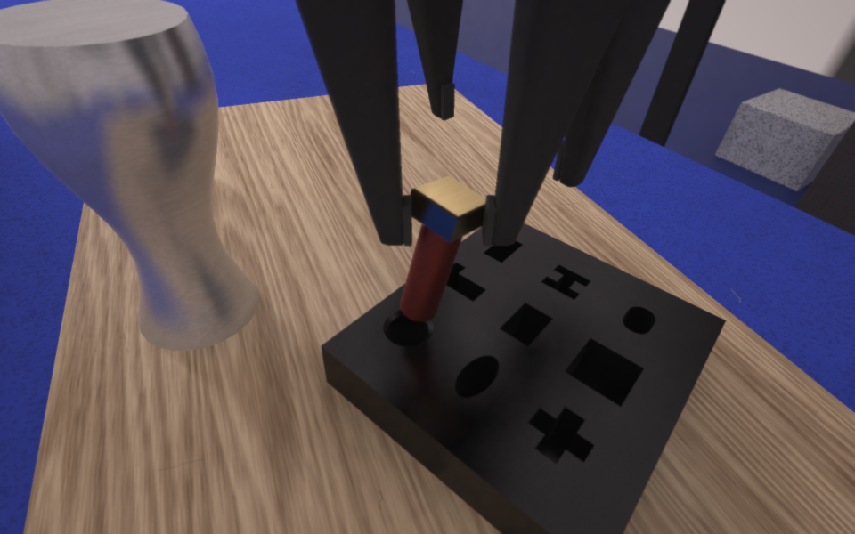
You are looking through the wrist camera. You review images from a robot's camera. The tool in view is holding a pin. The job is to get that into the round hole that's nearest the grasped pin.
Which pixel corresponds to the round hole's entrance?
(408, 327)
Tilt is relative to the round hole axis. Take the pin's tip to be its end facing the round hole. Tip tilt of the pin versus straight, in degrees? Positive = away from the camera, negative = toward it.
-3.3°
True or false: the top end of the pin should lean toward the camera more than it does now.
True
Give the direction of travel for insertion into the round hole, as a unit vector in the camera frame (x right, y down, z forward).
[-0.05, 0.75, 0.66]
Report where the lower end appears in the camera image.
(417, 310)
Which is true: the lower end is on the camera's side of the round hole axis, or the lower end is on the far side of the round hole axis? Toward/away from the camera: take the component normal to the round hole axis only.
Camera's side
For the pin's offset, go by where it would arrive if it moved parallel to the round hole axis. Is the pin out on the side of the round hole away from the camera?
No
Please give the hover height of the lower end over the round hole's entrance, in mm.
10
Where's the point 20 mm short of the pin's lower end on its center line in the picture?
(432, 262)
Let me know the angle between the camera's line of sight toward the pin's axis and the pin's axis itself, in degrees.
47.5
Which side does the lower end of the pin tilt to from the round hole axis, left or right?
Left
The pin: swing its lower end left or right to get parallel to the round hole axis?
Right
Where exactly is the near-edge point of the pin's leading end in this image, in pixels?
(417, 321)
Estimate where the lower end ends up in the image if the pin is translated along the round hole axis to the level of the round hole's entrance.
(416, 329)
